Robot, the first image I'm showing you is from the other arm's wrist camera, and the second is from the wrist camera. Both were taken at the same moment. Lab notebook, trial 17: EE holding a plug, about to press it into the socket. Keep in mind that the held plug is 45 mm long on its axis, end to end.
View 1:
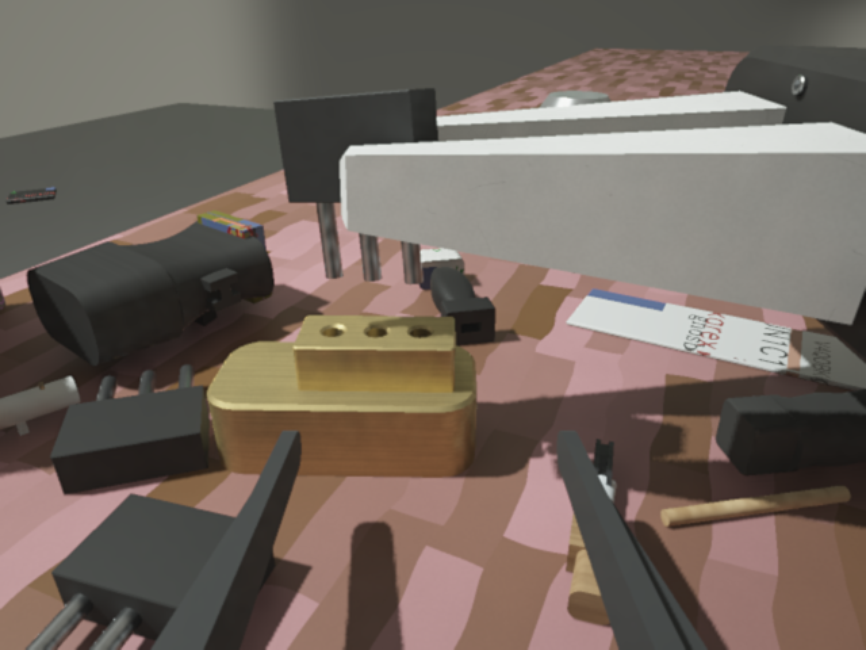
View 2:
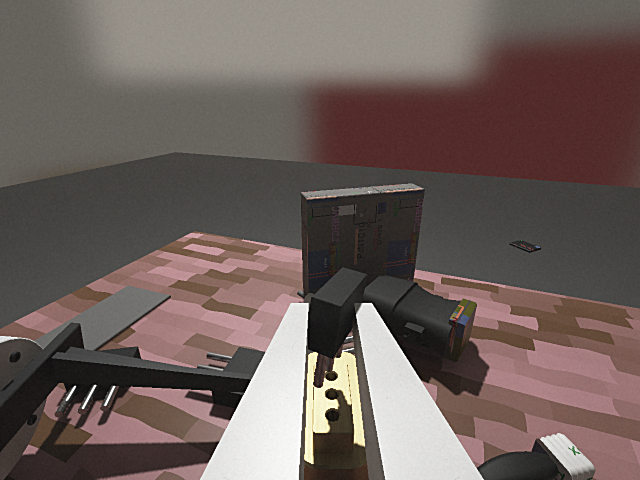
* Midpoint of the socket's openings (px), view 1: (376, 331)
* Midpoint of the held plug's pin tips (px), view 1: (373, 279)
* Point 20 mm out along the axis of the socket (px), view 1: (373, 263)
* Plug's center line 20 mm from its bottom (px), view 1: (364, 202)
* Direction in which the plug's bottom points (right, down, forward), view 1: [0.08, 0.94, 0.33]
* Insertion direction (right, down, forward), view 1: [0.01, 0.89, 0.45]
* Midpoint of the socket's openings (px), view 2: (331, 393)
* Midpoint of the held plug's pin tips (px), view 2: (328, 368)
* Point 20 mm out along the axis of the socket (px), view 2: (332, 363)
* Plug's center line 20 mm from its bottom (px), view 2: (333, 333)
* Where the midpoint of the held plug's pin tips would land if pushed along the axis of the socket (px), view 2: (327, 393)
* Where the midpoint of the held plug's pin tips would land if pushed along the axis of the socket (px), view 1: (375, 334)
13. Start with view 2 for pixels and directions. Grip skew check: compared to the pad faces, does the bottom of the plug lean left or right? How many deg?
Left, 7°
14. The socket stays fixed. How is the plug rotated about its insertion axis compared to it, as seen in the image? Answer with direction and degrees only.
clockwise 24 degrees
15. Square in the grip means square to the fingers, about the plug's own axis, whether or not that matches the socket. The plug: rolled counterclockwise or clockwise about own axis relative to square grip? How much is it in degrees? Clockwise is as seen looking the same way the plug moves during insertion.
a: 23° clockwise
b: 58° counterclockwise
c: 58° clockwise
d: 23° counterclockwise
a
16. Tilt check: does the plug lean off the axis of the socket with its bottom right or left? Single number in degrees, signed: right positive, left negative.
-7
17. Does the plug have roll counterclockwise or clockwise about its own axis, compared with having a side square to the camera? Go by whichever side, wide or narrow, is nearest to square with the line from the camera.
Clockwise
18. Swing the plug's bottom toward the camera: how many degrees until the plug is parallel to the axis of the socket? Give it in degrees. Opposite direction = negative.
-5
